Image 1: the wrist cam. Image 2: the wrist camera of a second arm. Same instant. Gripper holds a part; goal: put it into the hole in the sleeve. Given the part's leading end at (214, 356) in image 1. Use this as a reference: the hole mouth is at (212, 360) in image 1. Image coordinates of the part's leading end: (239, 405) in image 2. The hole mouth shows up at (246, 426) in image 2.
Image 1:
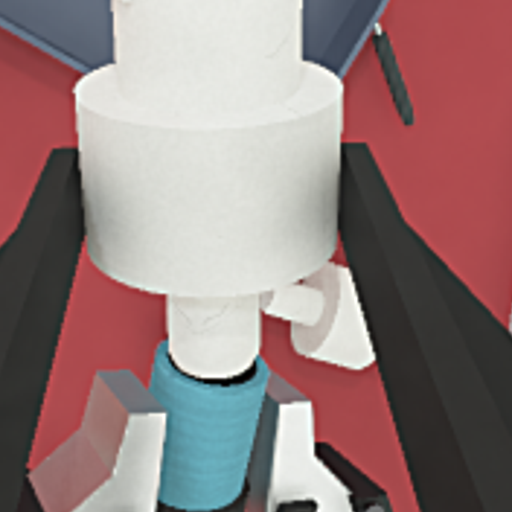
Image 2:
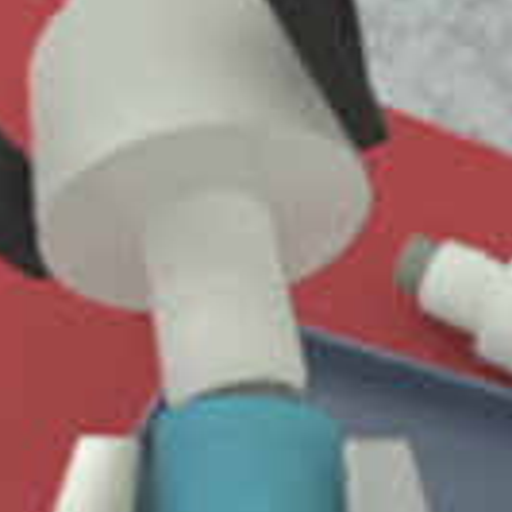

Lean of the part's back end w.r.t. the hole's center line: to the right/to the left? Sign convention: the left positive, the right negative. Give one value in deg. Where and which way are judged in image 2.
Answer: 12
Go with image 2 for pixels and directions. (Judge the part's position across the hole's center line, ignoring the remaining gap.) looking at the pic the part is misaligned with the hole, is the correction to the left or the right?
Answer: to the right
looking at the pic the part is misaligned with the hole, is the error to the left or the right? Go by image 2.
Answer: to the left
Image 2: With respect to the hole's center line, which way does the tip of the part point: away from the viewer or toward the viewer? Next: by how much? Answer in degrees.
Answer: Toward, 2 degrees
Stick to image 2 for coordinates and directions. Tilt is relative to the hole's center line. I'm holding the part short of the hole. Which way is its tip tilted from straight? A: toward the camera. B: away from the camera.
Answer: A
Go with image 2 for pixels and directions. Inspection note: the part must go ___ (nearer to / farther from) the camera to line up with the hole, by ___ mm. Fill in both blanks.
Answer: Farther from, 1.5 mm
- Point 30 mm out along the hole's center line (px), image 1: (246, 201)
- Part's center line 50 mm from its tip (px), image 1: (208, 71)
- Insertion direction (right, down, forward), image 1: [-0.19, 0.92, 0.33]
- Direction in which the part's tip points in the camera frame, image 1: [0.01, 0.92, 0.39]
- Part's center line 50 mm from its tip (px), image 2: (176, 62)
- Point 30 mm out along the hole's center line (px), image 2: (251, 191)
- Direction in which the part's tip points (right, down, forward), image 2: [0.20, 0.85, -0.49]
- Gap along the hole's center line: 1.9 mm
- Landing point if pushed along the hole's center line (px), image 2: (239, 421)
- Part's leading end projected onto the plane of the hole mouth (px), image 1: (212, 365)
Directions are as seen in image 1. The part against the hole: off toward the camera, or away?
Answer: toward the camera
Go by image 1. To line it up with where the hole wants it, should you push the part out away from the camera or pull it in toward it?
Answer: Push out
